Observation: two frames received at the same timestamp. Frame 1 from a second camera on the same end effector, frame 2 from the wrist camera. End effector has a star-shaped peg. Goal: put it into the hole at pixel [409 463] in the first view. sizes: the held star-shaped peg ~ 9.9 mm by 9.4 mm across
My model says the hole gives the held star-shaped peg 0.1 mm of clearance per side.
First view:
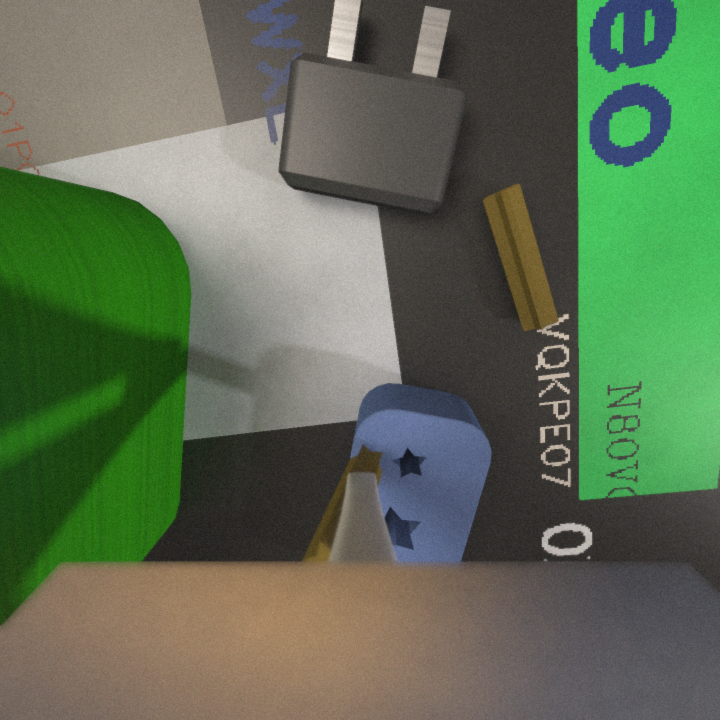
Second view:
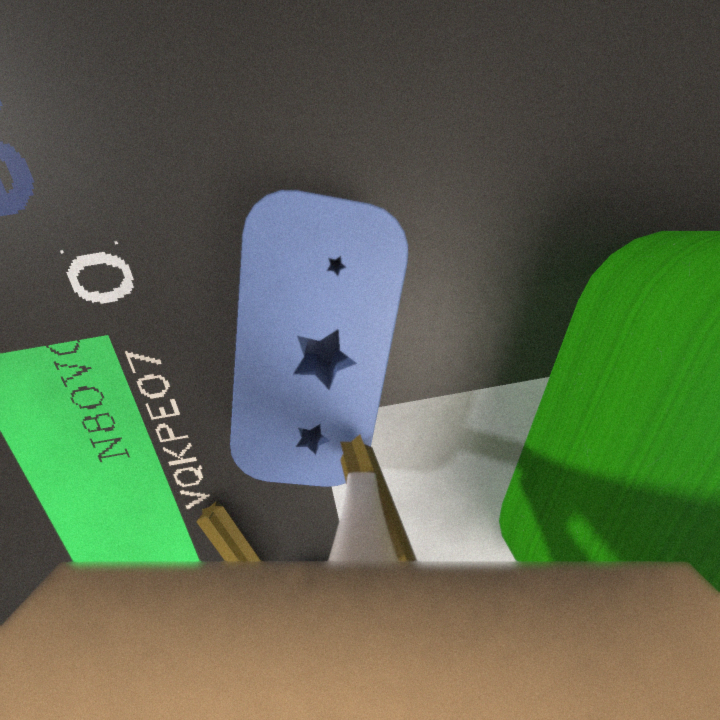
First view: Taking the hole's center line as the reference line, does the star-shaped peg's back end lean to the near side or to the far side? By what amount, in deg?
3° to the near side

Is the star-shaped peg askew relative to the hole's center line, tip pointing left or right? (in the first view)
right

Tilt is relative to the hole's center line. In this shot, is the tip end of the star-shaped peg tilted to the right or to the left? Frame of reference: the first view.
It's tilted to the right.

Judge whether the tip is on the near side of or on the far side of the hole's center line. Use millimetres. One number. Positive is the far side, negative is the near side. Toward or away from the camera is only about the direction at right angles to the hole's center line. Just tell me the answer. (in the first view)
-2.6

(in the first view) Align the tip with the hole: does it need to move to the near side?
no

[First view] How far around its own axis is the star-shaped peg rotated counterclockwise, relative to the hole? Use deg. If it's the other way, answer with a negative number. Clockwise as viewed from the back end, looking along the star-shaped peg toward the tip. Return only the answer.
9
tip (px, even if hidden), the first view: (368, 459)
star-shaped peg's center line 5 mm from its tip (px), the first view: (365, 467)
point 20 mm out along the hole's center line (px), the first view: (414, 508)
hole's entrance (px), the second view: (312, 438)
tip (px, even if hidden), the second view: (354, 448)
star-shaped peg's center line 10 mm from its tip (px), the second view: (361, 470)
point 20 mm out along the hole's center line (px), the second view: (307, 483)
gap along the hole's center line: 2.1 mm
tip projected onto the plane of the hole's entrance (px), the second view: (353, 444)
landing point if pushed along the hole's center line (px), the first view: (368, 455)

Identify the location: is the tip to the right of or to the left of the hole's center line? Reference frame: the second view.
right

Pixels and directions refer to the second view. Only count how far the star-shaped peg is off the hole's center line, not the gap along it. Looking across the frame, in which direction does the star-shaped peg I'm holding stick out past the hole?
To the right.

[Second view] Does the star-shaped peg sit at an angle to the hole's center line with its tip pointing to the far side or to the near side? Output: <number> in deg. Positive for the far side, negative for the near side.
-3
